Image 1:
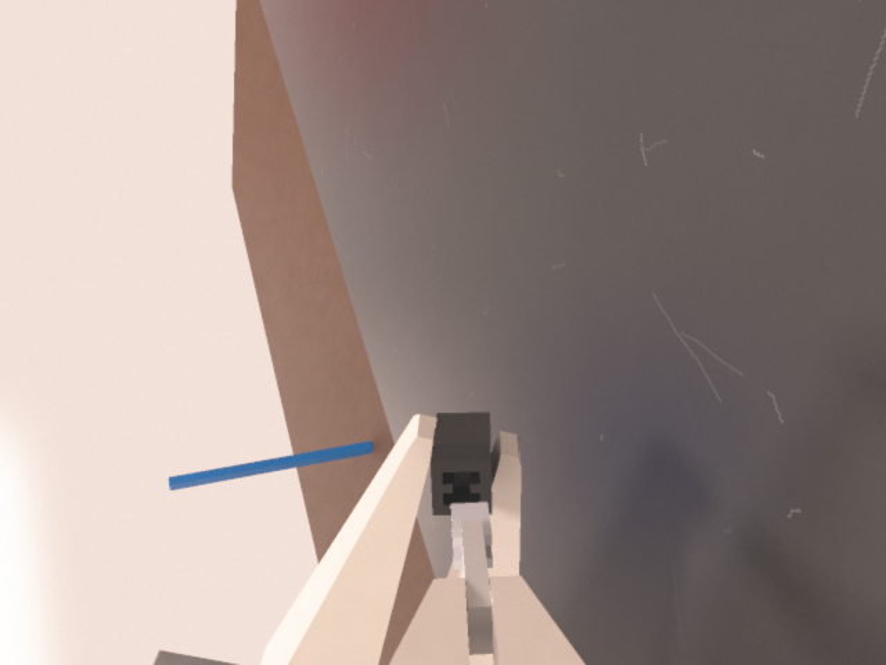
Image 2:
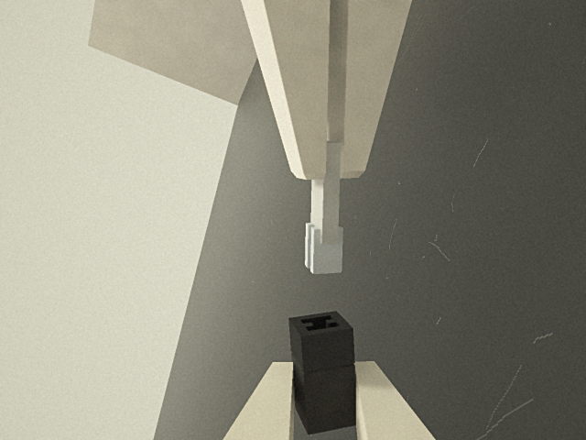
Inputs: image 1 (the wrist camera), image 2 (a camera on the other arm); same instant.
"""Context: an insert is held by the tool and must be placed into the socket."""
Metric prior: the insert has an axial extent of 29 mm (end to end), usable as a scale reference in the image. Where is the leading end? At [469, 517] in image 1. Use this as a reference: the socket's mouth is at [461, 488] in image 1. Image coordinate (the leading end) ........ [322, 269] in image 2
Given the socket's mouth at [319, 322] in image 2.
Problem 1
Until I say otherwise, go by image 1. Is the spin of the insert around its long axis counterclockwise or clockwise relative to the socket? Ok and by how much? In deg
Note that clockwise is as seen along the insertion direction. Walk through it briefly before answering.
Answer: Across its leading end, its midline runs from [451, 518] to [487, 516]
Matched to the socket, that would run from [451, 518] to [487, 516]
So it's rolled about 0°
Final answer: 0 degrees

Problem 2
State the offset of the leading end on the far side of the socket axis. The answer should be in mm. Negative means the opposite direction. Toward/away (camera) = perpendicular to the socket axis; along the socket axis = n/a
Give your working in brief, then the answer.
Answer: Image 1: leading end at [469, 517], socket at [461, 488]
Image 2: leading end at [322, 269], socket at [319, 322]
Let g be the gap along the axis, d the offset away from image 1's camera, and s the offset to the right in image 1
s ≈ 1.8 mm
In image 1 it looks 5.2 mm out along the axis: 0.5 g + 0.87 d - 0.01 s = 5.2
In image 2 it looks 12.0 mm out along the axis: 0.93 g - 0.35 d + 0.07 s = 12.0
Solving: g = 12.4 mm, d = -1.1 mm
Final answer: -1.1

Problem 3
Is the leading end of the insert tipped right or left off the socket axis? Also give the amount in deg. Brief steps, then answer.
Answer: Leading end at [469, 517]
20 mm back along its center line: [476, 590]
If it were straight, that would be at [467, 585]
The difference has a component of 9.3 px right
At about 6.21 px/mm, that's 9.3 / 6.21 = 1.5 mm
Its back end leans asin(1.5 / 20) = 4° that way, so its leading end points left
Final answer: 4 degrees left

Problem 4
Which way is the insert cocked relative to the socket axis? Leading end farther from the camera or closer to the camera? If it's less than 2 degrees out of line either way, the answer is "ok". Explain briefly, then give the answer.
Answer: If it were straight, the insert would be seen about 32° from end-on
It's seen about 35° from end-on
Its back end leans 35 - 32 = 3° farther from the camera, so its leading end points closer to the camera
Final answer: closer
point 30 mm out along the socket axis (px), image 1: [456, 581]
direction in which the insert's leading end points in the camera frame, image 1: [-0.03, -0.37, 0.93]
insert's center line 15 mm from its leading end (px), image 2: [324, 205]
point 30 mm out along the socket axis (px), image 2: [311, 194]
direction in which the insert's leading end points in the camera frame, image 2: [-0.01, 0.98, 0.20]
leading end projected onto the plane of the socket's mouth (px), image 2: [326, 320]
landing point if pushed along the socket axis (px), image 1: [470, 484]

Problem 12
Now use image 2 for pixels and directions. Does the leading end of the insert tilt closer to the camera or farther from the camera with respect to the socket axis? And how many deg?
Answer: 2 degrees farther

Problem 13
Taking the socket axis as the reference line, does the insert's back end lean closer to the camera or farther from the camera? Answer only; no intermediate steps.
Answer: closer
